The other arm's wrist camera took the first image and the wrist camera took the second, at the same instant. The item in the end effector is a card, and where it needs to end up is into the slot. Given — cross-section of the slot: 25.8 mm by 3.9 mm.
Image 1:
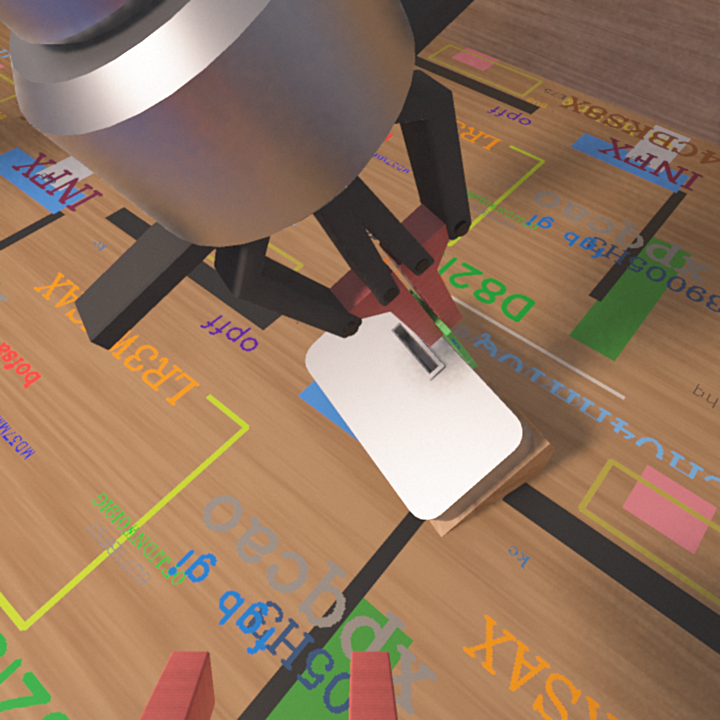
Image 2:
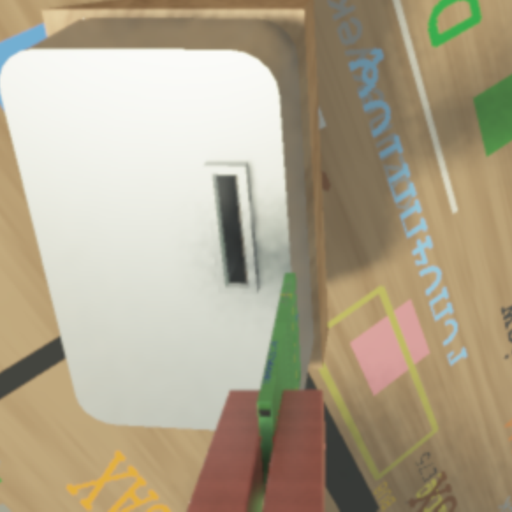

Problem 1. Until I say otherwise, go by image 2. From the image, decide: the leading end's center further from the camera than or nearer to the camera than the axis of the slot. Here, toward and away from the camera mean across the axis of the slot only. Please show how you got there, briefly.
Image 2: leading end at x=293, y=324, slot at x=231, y=233
Image 1: leading end at x=456, y=346, slot at x=414, y=347
Let g be the gap along the axis, d the offset away from image 2's camera, and s the offset to the right in image 2
s ≈ 17.3 mm
In image 2 it looks 11.5 mm out along the axis: 0.62 g + 0.78 d - 0.08 s = 11.5
In image 1 it looks -12.3 mm out along the axis: 0.46 g - 0.78 d - 0.41 s = -12.3
Solving: g = 7.1 mm, d = 10.9 mm
Answer: further
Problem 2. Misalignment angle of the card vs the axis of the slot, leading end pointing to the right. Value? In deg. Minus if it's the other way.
-2
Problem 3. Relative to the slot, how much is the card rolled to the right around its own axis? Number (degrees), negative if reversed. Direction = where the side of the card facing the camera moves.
0
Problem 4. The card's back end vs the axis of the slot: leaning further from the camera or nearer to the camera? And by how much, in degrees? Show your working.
Leading end at x=293, y=324
30 mm back along its center line: x=271, y=456
If it were straight, that would be at x=260, y=466
The difference has a component of 12.3 px nearer to the camera
At about 4.6 px/mm, that's 12.3 / 4.6 = 2.7 mm
Its back end leans asin(2.7 / 30) = 5° that way, so its leading end points further from the camera
Answer: nearer, 5 deg
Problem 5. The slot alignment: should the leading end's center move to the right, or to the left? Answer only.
left
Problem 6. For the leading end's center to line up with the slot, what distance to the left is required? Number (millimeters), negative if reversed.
17.3
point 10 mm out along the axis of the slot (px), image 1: x=405, y=340
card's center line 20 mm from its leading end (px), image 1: x=439, y=325
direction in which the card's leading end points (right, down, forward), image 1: [0.44, 0.36, 0.82]
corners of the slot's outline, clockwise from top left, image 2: x=215, y=176, x=234, y=176, x=246, y=285, x=227, y=285
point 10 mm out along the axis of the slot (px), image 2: x=217, y=265
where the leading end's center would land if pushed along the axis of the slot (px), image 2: x=299, y=299
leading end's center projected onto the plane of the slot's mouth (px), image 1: x=461, y=352
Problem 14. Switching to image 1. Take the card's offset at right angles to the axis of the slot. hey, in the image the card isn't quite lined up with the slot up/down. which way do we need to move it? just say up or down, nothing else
up
